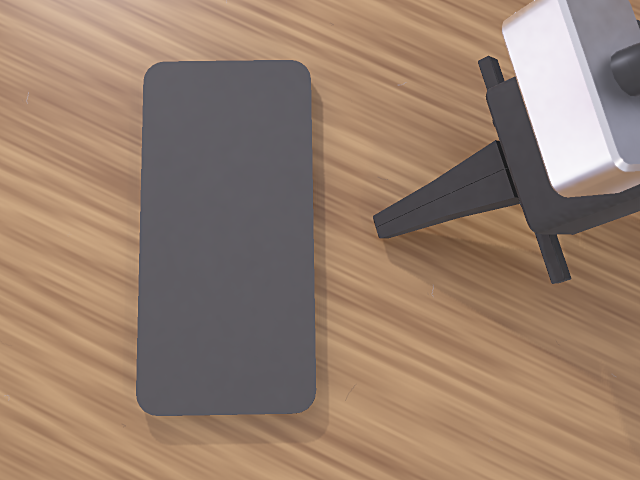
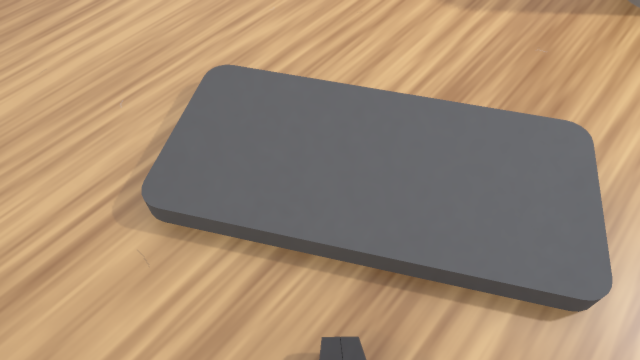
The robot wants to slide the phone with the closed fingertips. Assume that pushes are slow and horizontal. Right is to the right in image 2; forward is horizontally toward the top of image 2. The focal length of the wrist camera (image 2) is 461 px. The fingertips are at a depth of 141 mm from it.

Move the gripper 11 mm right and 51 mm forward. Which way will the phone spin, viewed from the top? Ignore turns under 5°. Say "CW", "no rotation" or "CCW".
no rotation

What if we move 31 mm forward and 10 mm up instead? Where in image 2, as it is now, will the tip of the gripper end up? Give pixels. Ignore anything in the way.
(338, 237)

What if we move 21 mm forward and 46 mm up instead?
(344, 202)

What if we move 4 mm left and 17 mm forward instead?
(325, 292)
